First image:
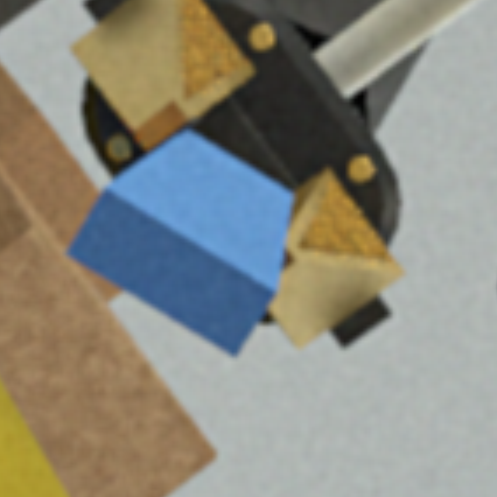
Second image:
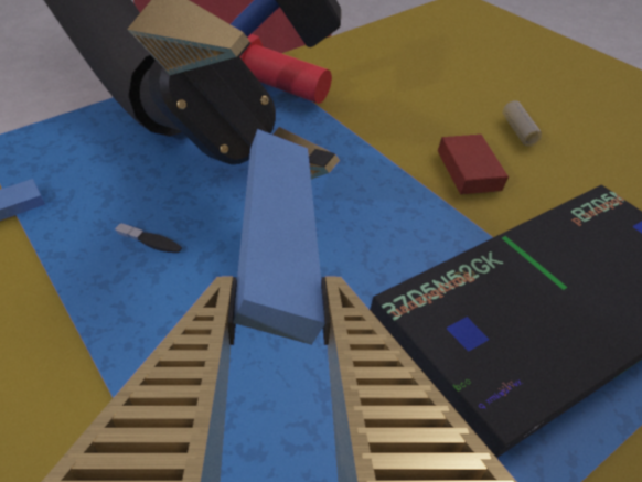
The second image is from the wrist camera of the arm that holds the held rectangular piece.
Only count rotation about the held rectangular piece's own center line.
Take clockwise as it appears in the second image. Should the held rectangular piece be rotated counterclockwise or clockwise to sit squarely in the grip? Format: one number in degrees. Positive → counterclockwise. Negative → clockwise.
+21
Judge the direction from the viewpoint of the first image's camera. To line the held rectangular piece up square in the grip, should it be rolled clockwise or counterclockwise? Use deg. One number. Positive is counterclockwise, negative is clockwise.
-21
